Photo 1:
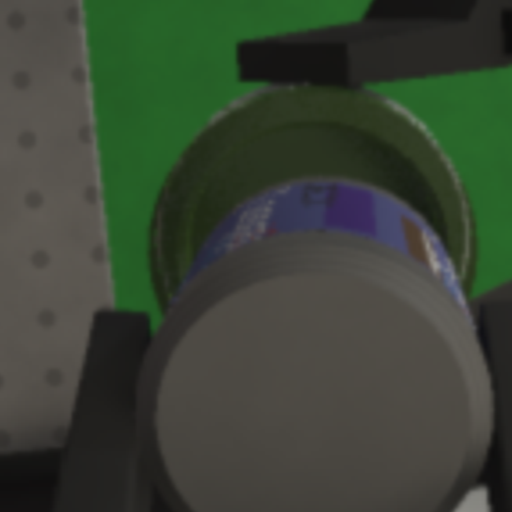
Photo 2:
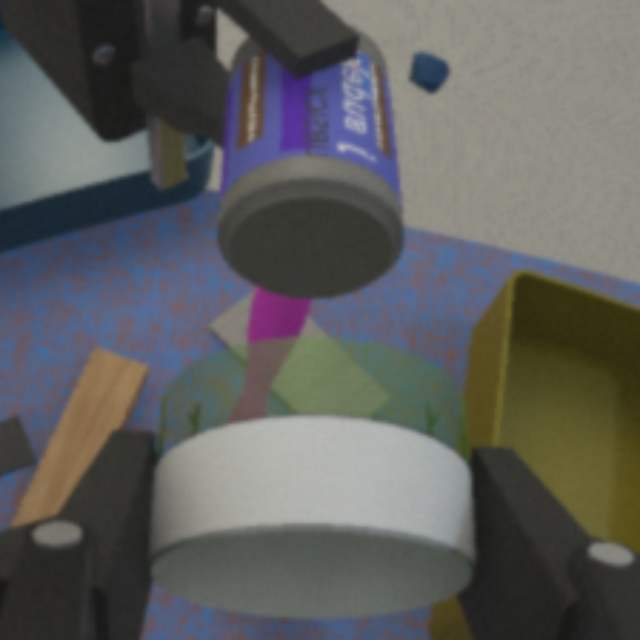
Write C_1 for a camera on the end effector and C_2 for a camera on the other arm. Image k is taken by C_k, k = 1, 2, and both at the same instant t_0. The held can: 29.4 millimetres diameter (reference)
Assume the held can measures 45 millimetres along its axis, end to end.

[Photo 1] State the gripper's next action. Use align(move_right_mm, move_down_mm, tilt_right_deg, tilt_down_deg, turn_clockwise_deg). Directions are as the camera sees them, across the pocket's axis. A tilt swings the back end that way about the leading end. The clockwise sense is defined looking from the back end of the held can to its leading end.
align(-1.2, -0.4, 1, 0, 0)
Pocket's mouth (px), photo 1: (312, 253)
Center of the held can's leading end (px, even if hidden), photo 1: (323, 302)
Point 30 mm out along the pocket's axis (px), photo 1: (312, 303)
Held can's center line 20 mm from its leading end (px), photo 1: (319, 347)
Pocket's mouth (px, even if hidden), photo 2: (312, 417)
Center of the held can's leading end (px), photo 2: (311, 252)
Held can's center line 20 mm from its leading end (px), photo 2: (310, 162)
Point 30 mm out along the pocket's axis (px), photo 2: (312, 247)
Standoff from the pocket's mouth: 28.2 mm
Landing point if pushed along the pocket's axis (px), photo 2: (310, 413)
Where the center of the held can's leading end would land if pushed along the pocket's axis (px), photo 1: (322, 255)

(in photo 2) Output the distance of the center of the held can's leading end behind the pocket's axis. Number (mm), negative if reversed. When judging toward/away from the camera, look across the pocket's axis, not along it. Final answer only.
-1.2

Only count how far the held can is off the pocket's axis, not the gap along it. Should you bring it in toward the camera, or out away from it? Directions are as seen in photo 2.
Out away from it
